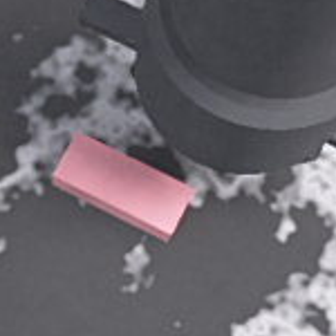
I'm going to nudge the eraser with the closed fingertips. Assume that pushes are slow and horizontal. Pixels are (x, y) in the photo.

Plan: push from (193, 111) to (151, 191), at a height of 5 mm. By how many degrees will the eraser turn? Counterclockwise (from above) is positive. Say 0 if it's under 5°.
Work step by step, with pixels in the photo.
In the photo, it goes mostly down.
The center of mass is at (122, 186).
The push's line passes right of the center of mass.
Pushing down, right of the center of mass, turns it clockwise.
Answer: -15
